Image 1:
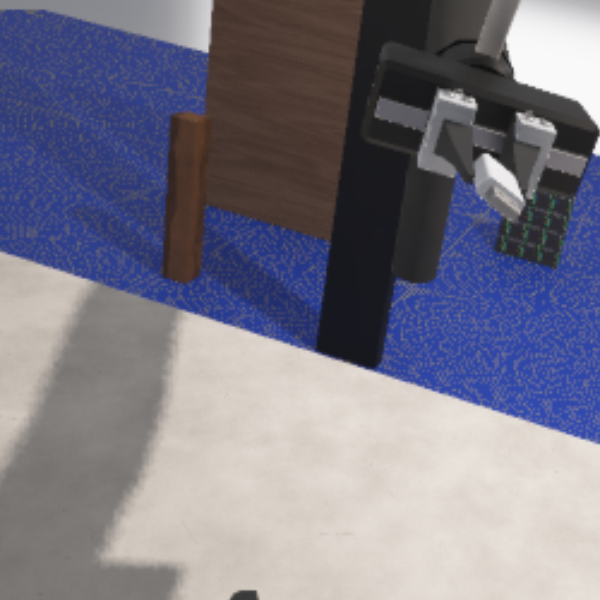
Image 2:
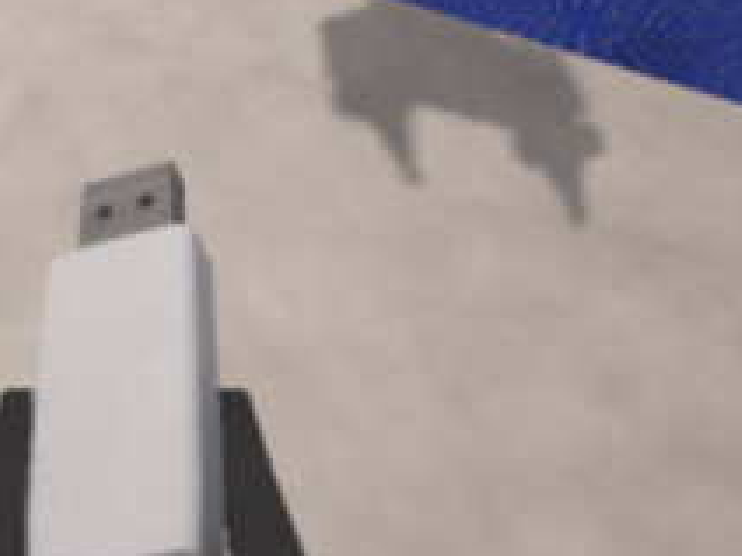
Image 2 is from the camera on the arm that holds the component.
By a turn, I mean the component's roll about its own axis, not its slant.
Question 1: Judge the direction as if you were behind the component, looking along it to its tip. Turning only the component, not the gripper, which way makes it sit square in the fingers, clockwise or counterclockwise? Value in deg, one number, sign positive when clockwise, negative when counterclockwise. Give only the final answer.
22.7

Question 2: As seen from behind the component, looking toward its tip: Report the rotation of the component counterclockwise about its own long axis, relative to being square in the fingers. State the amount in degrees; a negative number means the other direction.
22.7

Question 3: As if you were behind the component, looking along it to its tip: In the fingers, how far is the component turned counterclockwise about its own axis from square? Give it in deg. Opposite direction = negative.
22.7

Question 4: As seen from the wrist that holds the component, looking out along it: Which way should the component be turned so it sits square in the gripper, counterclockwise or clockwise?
Clockwise

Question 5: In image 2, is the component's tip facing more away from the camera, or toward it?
Away
